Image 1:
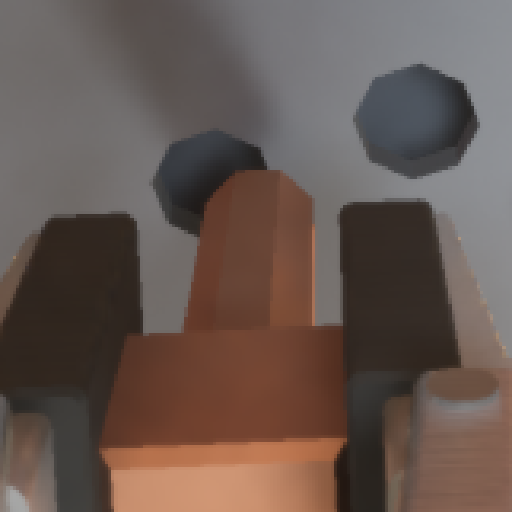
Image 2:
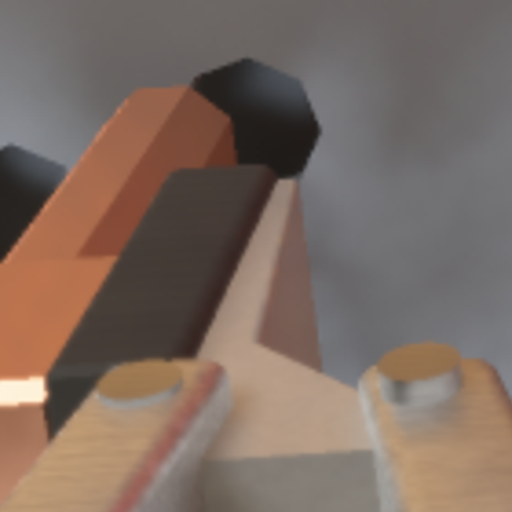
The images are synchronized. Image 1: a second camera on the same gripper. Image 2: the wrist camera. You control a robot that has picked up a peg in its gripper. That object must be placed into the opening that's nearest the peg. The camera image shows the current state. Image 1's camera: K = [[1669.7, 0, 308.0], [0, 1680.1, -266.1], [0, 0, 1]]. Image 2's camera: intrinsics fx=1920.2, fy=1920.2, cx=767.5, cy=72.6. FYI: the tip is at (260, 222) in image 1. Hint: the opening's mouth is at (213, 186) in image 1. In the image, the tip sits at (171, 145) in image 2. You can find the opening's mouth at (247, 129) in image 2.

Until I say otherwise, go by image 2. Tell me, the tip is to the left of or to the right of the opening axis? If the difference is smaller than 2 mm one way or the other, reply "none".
Left
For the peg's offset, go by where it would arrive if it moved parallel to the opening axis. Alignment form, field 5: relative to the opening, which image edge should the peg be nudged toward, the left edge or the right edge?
Right edge
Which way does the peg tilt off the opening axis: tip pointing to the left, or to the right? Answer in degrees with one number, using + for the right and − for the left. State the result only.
1.0
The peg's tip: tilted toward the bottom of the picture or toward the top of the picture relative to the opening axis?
Up
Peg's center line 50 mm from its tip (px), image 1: (237, 473)
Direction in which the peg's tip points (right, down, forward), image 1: [0.01, -0.09, 1.00]
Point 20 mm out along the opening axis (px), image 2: (204, 175)
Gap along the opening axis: 7 mm
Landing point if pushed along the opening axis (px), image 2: (188, 130)
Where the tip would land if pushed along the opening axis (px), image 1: (263, 186)
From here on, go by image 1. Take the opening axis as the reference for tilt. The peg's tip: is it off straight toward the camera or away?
Away, by 9.3°.
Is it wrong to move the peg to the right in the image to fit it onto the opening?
Yes
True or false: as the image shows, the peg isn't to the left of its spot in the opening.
True
